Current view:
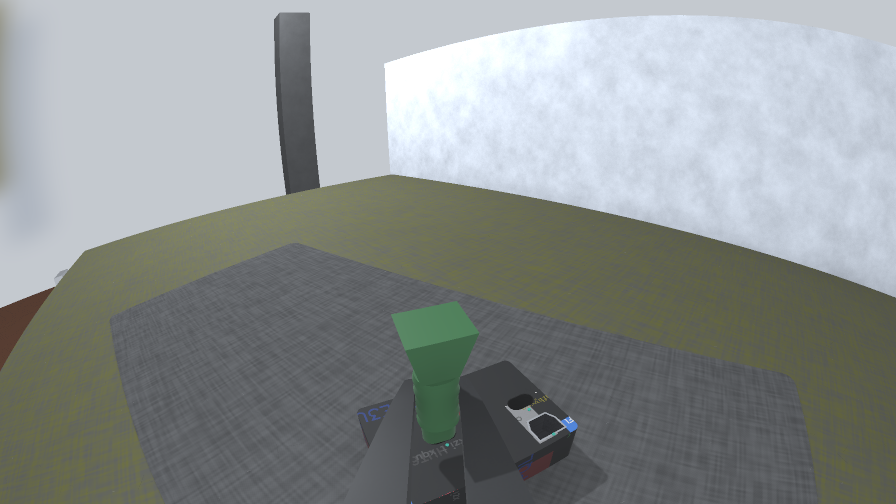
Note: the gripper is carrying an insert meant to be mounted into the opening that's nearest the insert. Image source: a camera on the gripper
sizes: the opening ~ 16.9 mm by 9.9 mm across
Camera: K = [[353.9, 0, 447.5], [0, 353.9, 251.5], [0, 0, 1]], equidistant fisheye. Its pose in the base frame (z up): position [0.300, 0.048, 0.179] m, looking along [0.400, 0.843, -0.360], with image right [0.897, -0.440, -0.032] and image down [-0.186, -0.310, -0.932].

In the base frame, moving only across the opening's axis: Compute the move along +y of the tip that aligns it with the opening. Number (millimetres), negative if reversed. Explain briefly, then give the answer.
Move right ≈ 0.8 mm, along [0.93, -0.37, 0.00]
Move to the far side ≈ 9.2 mm, along [0.37, 0.93, 0.00]
y: 0.8 × -0.37 + 9.2 × 0.93 = 8.3 mm
Answer: 8.3
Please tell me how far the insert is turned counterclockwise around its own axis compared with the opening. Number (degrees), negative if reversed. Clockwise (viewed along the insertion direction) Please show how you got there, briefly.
Across its tip, its midline runs from (423, 438) to (453, 430)
Matched to the opening, that would run from (424, 440) to (453, 429)
So it's rolled about 6° clockwise
Answer: -6
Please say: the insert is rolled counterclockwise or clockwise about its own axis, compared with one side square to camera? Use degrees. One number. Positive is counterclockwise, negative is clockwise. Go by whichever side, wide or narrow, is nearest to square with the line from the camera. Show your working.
Across its tip, its midline runs from (423, 438) to (453, 430)
Square to the camera, that would run from (423, 435) to (454, 433)
So it's rolled about 16° counterclockwise
Answer: 16
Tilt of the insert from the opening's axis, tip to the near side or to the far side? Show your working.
If it were straight, the insert would be seen about 39° from end-on
It's seen about 35° from end-on
Its back end leans 39 - 35 = 4° to the near side, so its tip points to the far side
Answer: far side
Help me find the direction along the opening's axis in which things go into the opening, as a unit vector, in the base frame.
[0.00, 0.00, -1.00]
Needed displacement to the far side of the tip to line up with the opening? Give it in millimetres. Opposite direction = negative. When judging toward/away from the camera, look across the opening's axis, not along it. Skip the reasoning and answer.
9.2
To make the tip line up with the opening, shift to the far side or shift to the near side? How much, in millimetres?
9.2 mm to the far side
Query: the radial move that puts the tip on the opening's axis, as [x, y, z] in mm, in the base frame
[4.2, 8.2, 0.0]
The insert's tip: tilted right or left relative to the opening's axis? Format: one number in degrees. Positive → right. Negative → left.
-1
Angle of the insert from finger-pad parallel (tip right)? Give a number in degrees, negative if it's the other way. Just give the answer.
0
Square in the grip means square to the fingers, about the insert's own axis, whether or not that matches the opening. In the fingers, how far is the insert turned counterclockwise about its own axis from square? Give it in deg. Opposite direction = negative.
18
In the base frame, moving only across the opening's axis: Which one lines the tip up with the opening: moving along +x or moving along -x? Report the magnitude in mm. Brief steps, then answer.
Move right ≈ 0.8 mm, along [0.93, -0.37, 0.00]
Move to the far side ≈ 9.2 mm, along [0.37, 0.93, 0.00]
x: 0.8 × 0.93 + 9.2 × 0.37 = 4.1 mm
Answer: 4.1 mm +x
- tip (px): (439, 434)
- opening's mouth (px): (440, 435)
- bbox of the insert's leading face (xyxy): [423, 425, 454, 443]
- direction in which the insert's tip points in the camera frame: [0.01, 0.90, 0.43]
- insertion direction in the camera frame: [0.03, 0.93, 0.36]
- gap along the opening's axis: 11.5 mm
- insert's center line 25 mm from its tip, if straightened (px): (436, 400)
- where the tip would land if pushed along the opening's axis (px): (440, 448)
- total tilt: 4°
